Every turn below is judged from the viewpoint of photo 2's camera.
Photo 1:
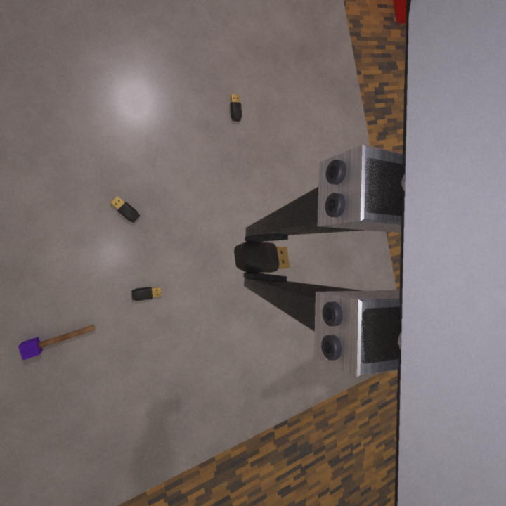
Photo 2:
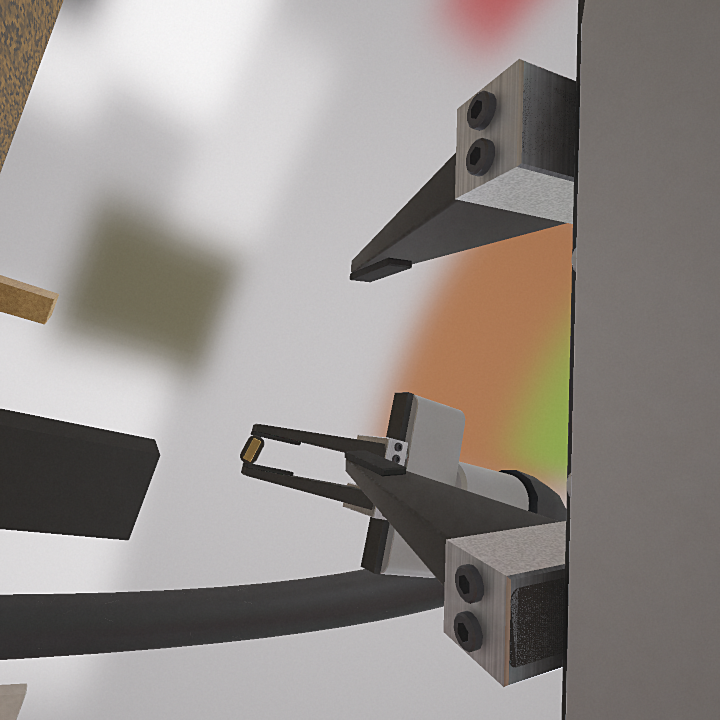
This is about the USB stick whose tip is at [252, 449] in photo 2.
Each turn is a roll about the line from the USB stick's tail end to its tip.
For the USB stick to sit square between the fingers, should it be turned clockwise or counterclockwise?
counterclockwise

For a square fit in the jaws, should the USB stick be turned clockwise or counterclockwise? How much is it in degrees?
counterclockwise, 14 deg
